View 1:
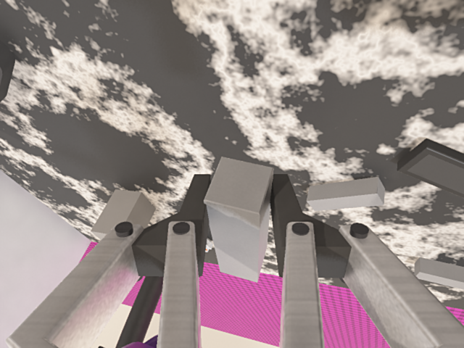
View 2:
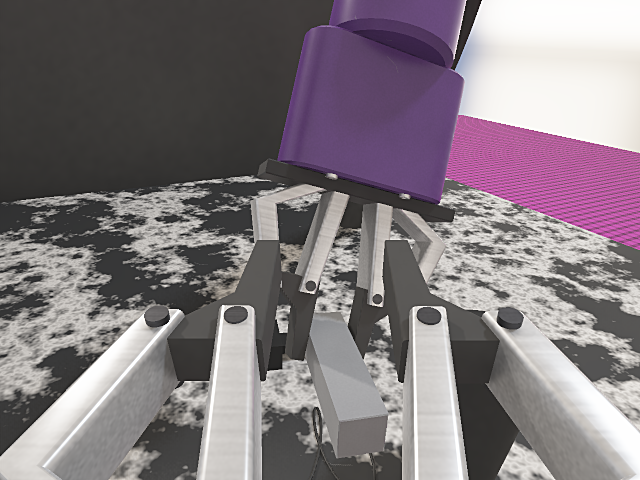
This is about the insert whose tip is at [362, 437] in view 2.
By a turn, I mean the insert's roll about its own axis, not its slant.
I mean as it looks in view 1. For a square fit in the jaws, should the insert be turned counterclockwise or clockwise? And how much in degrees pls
16 deg counterclockwise

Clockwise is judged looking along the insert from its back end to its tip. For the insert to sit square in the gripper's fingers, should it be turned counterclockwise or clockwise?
counterclockwise

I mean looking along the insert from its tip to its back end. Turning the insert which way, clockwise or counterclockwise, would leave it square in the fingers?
clockwise
